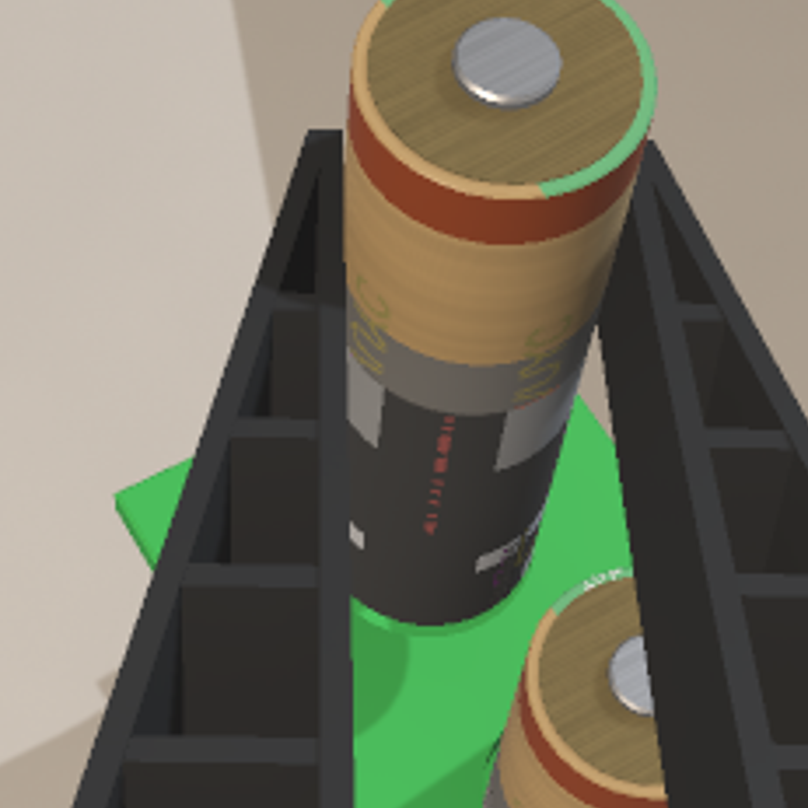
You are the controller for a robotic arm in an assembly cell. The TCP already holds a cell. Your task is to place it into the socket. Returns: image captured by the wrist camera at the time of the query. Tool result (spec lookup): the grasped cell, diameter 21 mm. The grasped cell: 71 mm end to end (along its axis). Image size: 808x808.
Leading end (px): [427, 528]
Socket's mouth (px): [425, 536]
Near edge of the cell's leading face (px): [410, 625]
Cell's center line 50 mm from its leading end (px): [476, 236]
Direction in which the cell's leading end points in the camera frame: [-0.07, 0.47, 0.88]
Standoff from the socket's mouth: 10.4 mm
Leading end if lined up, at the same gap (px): [433, 489]
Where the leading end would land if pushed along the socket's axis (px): [419, 574]
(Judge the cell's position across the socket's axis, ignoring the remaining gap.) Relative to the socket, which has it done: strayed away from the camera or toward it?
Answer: toward
